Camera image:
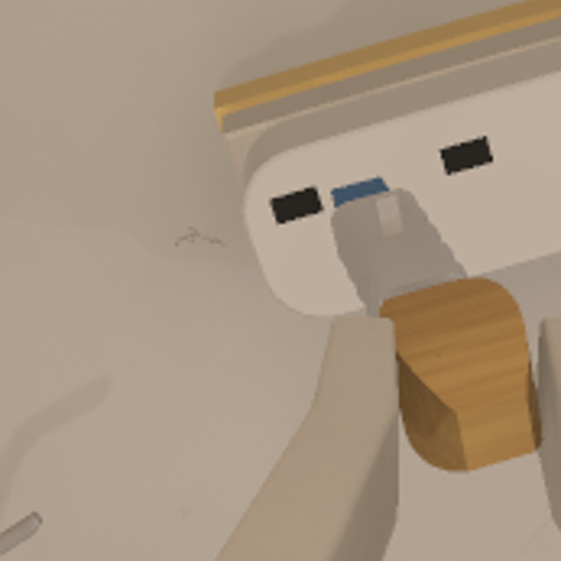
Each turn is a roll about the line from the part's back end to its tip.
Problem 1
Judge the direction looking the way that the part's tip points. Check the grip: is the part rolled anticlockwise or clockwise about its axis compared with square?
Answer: anticlockwise
